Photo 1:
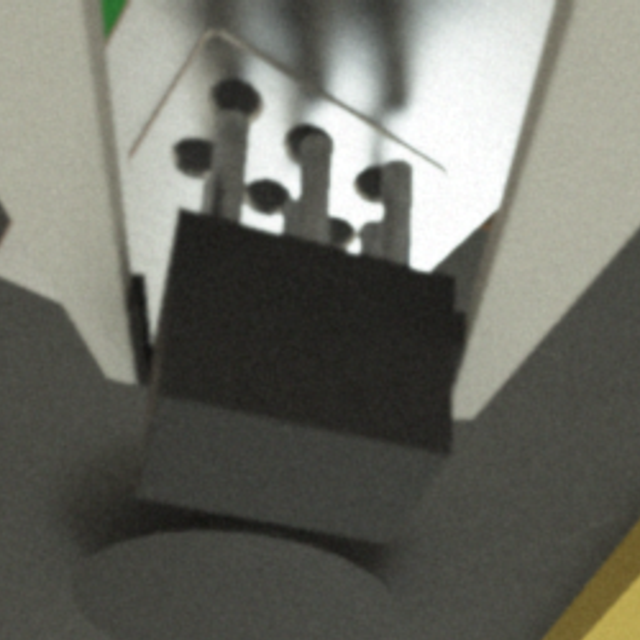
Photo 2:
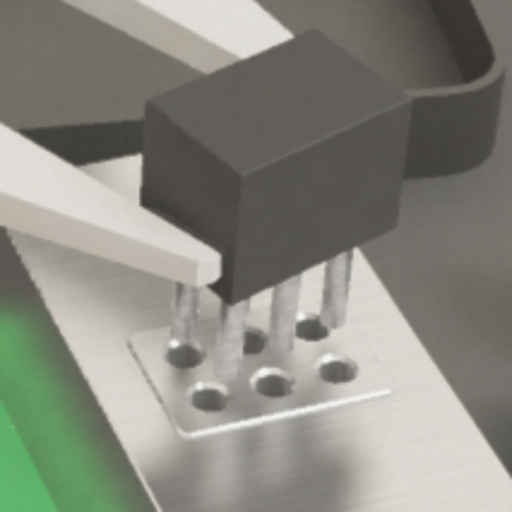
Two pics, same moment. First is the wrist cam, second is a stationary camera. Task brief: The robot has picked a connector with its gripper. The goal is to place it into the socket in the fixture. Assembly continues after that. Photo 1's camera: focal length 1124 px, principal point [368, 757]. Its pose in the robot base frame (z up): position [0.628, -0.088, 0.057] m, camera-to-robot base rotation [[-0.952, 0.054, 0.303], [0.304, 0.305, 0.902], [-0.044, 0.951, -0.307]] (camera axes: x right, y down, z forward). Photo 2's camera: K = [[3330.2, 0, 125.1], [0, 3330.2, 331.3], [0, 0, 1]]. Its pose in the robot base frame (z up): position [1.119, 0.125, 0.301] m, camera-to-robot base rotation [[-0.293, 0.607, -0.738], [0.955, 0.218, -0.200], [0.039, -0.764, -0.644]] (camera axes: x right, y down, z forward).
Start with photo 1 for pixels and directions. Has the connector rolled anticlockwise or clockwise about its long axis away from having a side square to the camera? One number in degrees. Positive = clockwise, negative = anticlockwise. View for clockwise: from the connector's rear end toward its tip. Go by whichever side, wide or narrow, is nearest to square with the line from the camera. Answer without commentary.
11

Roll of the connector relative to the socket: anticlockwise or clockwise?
anticlockwise

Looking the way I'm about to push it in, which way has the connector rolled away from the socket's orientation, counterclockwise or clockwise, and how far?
Counterclockwise, 18°.

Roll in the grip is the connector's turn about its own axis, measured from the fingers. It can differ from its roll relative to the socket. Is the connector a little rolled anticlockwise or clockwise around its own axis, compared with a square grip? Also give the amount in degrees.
11° clockwise

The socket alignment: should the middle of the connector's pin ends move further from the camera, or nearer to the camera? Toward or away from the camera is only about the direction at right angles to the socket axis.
further

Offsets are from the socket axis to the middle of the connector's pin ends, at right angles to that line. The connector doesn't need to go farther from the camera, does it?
Yes, it does.
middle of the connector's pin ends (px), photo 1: [307, 179]
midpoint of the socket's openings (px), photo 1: [288, 172]
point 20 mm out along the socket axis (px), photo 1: [278, 282]
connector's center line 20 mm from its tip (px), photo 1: [299, 293]
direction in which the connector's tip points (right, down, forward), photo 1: [0.04, -0.95, 0.30]
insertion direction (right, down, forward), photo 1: [0.04, -0.95, 0.31]
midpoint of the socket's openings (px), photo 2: [260, 361]
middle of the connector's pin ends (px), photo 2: [258, 327]
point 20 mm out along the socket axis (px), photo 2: [267, 272]
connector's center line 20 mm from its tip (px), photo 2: [266, 237]
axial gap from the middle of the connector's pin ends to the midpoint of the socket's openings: 4.1 mm
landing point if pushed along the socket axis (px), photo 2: [256, 345]
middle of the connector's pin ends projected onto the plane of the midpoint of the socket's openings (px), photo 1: [309, 157]
